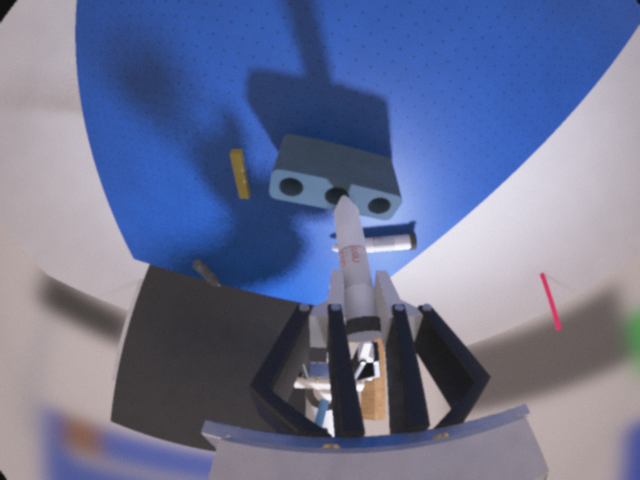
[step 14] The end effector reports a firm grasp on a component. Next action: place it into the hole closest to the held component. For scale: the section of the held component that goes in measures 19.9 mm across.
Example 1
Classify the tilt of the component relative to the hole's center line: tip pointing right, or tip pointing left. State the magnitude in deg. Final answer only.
Left, 5°
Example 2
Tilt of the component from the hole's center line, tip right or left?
Left
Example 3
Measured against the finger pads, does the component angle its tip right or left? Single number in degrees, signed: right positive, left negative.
-5
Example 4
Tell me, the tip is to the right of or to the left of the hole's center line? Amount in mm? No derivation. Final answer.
Right, 6.1 mm
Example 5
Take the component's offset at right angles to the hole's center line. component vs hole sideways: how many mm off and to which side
6.1 mm, right
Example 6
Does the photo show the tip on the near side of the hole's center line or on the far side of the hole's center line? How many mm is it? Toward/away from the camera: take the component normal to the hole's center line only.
Far side, 1.1 mm
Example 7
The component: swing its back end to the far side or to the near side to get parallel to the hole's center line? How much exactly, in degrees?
Far side, 1°
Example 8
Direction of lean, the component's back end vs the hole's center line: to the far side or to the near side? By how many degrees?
Near side, 1°
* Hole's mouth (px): (336, 196)
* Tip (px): (344, 197)
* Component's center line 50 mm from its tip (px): (351, 244)
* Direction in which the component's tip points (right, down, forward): [-0.06, -0.80, 0.60]
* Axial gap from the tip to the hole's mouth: 0.4 mm
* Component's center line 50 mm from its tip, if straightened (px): (344, 245)
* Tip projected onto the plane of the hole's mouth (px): (344, 197)
